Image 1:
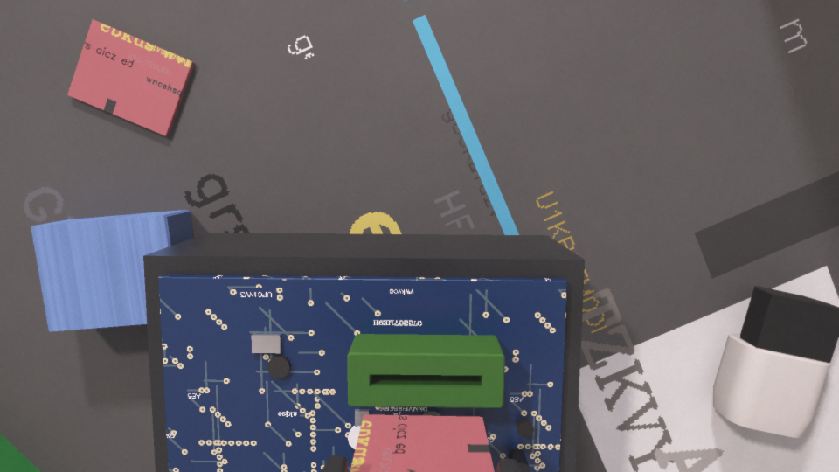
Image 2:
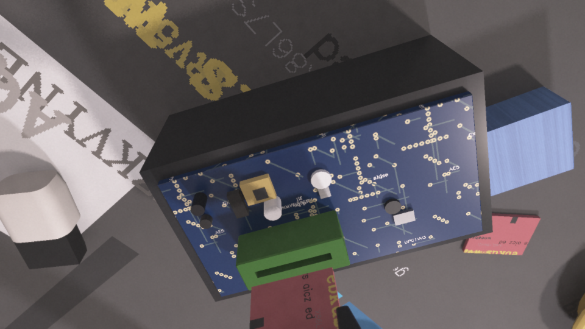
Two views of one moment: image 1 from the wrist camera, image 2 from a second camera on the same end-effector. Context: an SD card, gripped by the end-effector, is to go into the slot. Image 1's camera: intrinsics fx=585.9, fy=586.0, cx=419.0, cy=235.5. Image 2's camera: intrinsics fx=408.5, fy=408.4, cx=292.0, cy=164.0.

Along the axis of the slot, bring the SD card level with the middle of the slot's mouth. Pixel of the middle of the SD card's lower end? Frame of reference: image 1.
(423, 400)

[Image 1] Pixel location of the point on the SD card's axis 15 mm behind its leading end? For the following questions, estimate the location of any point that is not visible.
(422, 457)

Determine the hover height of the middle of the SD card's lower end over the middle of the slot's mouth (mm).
10 mm

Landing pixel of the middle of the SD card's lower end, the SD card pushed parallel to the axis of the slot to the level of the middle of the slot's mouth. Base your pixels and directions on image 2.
(290, 255)

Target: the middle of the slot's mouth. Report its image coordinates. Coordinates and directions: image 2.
(293, 265)

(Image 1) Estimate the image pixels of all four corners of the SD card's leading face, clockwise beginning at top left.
(363, 414), (482, 416), (482, 426), (363, 423)

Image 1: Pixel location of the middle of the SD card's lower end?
(422, 420)

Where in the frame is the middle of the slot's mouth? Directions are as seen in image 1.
(425, 381)

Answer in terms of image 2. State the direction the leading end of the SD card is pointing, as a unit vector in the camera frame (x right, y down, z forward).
[-0.05, -0.51, 0.86]

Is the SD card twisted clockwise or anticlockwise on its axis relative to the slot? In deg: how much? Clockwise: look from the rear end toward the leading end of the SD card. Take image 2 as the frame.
0°

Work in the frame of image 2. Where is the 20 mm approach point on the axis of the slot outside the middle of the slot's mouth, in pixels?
(296, 318)

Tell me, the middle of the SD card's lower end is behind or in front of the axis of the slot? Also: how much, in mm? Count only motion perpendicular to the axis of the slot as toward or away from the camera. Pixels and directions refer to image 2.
in front, 4 mm

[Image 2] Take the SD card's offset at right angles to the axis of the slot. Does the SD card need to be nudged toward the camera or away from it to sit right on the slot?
Away from it

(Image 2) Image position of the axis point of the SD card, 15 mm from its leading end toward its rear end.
(295, 323)

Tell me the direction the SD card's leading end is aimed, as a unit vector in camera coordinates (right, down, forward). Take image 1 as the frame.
[0.01, -0.13, 0.99]

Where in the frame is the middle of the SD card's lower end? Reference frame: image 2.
(292, 279)

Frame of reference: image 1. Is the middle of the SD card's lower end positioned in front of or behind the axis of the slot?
behind

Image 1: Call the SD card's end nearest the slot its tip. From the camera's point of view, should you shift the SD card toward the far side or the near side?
The near side
